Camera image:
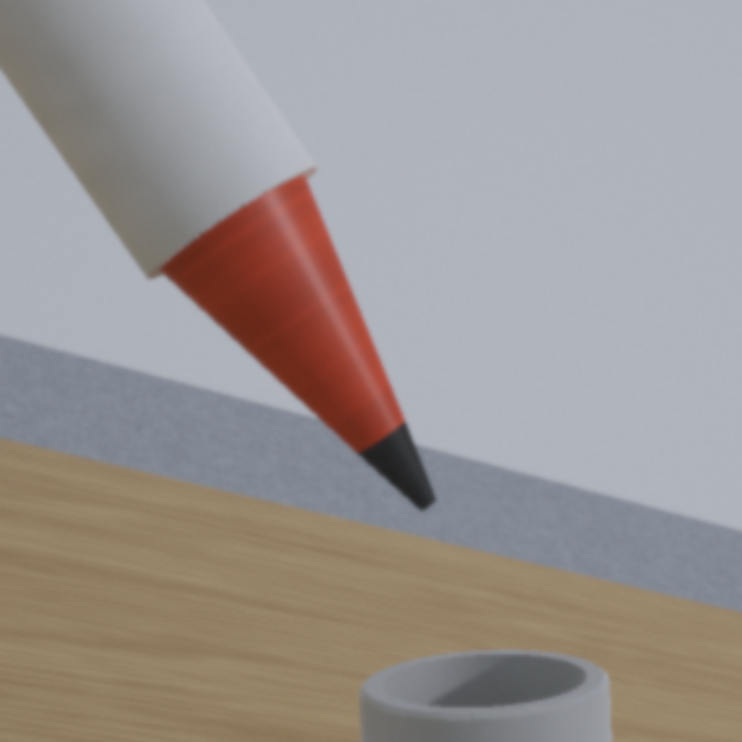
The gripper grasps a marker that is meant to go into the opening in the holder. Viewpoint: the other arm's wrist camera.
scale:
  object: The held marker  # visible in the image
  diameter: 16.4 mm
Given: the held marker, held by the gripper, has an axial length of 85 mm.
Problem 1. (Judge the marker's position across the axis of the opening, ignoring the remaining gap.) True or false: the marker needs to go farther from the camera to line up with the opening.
False
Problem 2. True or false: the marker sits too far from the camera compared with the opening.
True
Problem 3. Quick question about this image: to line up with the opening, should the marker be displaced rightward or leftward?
It should be displaced rightward.
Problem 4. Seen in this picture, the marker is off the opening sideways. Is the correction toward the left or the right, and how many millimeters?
Toward the right, 4.0 mm
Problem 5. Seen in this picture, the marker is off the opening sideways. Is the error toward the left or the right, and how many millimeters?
Toward the left, 4.0 mm
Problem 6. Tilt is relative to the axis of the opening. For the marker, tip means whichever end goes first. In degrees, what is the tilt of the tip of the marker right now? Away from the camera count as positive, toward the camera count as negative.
+2°
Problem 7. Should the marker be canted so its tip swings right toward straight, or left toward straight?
Left
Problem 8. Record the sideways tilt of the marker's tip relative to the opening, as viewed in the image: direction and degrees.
Right, 32°
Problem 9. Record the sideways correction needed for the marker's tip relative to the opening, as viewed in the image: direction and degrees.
Left, 32°
